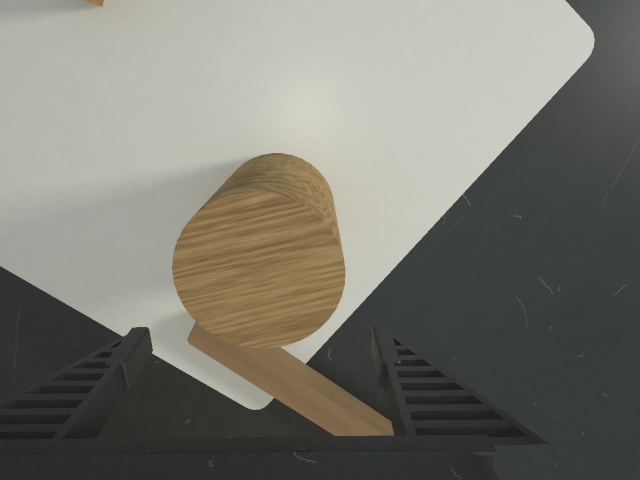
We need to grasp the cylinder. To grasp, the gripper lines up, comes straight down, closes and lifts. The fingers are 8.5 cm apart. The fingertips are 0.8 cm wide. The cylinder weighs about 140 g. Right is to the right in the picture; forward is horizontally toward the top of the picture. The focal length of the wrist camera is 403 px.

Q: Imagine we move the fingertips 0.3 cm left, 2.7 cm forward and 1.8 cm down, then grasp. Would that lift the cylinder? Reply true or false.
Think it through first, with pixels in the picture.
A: Open fingertips: [150, 255] and [361, 254]
Their height above the table: 6.0 cm
Way in: clear.
The fingers overlap it by 2.3 cm from their tips.
Width at the pads: 6.0 cm
Once gripped, the pads press on it head-on.
Weight: about 140 g
Center of mass: [271, 235], 0.2 cm horizontally from the middle of where it's gripped
The pads can hold that.
Answer: true

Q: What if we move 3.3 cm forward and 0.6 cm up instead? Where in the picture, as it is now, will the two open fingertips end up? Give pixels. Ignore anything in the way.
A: [130, 268] and [378, 267]

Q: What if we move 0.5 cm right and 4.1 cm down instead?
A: [193, 289] and [370, 288]

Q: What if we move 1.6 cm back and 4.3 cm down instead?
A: [188, 315] and [358, 314]

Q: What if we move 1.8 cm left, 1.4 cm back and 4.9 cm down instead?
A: [155, 306] and [321, 305]

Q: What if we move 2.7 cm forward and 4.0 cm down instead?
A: [175, 237] and [362, 237]

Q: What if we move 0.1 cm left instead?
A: [148, 339] and [368, 337]

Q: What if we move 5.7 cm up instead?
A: [66, 471] and [401, 467]

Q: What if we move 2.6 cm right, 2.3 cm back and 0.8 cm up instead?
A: [220, 400] and [438, 398]
